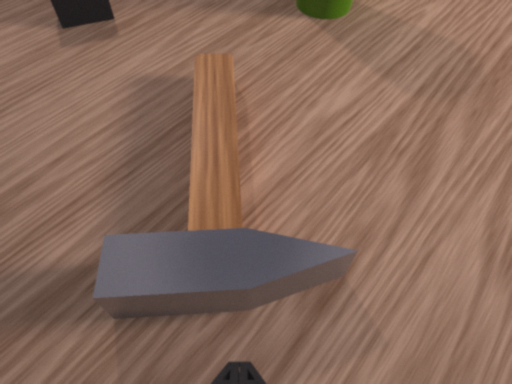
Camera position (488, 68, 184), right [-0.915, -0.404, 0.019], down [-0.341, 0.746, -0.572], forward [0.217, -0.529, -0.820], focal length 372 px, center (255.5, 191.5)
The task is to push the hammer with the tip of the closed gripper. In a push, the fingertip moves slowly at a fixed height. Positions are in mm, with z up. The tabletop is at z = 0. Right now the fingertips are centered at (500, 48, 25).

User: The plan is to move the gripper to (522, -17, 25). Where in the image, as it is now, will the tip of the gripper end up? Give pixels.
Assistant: (256, 224)

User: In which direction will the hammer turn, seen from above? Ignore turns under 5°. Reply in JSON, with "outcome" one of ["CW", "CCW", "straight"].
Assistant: {"outcome": "CCW"}
